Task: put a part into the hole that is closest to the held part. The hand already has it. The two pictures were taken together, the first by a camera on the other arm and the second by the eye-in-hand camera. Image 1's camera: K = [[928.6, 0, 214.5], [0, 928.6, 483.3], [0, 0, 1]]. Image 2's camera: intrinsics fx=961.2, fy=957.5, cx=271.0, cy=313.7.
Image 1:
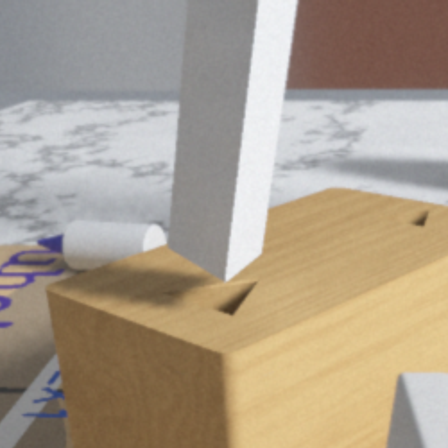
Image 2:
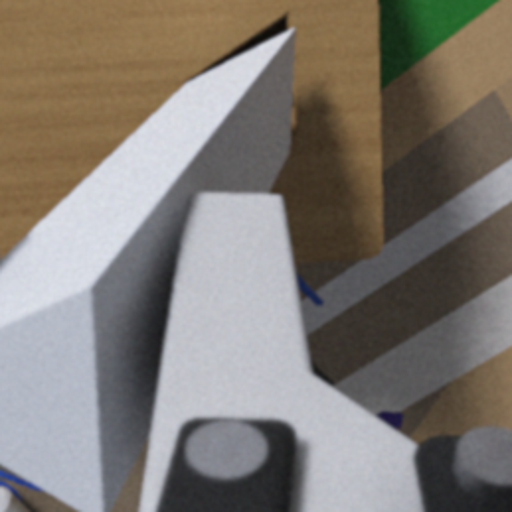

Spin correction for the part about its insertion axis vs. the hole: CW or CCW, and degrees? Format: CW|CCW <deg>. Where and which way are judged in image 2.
CCW 6
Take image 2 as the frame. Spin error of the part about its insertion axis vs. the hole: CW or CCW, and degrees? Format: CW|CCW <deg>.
CW 6
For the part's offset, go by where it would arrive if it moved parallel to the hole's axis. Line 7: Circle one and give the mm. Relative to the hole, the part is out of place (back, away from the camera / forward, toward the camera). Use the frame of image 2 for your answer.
Forward, toward the camera, 1.5 mm
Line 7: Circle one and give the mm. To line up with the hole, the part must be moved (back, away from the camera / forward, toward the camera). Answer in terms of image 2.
Back, away from the camera, 1.5 mm
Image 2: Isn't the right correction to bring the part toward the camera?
No
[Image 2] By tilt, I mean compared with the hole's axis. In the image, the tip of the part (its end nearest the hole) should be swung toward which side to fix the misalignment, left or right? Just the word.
left
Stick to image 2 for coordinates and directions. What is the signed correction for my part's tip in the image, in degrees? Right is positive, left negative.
-8°
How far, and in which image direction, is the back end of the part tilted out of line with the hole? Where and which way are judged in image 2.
8° to the left
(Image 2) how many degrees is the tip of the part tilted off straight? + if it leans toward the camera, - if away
-7°
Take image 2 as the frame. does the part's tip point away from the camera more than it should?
yes
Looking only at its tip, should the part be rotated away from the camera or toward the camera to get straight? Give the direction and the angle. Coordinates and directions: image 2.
Toward the camera, 7°
